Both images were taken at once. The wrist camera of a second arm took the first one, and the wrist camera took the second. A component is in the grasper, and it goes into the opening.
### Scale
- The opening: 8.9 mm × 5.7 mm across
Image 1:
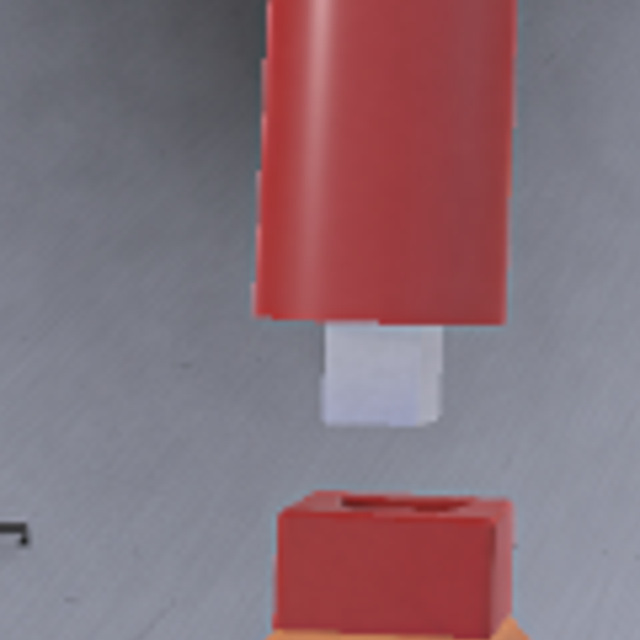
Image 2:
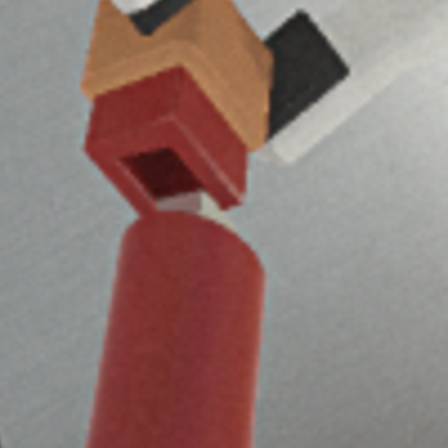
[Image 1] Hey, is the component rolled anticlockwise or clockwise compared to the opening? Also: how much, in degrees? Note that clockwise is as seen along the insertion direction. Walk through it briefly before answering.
Across its tip, its midline runs from (318, 419) to (433, 423)
Matched to the opening, that would run from (318, 419) to (432, 423)
So it's rolled about 2° anticlockwise
=> Anticlockwise, 2°
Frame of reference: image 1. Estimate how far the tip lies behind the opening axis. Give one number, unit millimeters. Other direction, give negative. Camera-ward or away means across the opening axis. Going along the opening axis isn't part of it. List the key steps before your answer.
Image 1: tip at (375, 421), opening at (400, 503)
Image 2: tip at (199, 215), opening at (164, 178)
Let g be the gap along the axis, d the offset away from image 1's camera, and s the offset to the right in image 1
s ≈ -1.9 mm
In image 1 it looks 5.3 mm out along the axis: 0.99 g + 0.13 d = 5.3
In image 2 it looks 4.0 mm across the axis (right is positive): -0.67 d - 0.74 s = 4.0
Solving: g = 5.9 mm, d = -3.9 mm
=> -3.9
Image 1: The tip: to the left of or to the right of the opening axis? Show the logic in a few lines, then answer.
Tip at (375, 421), opening at (400, 503)
Gap along the axis ≈ 5.8 mm
Pushed straight in, it lands at (371, 511)
Its miss has a component of 28.0 px to the left
Scale that way ≈ 15.14 px/mm
Offset = 28.0 / 15.14 = 1.8 mm
=> Left
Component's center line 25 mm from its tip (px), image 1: (391, 43)
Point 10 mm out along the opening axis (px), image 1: (406, 354)
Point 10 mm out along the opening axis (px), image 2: (153, 253)
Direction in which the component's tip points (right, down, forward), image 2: [0.01, -0.67, 0.75]
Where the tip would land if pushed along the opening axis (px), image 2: (205, 173)
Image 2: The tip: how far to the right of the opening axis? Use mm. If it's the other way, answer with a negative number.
4.0
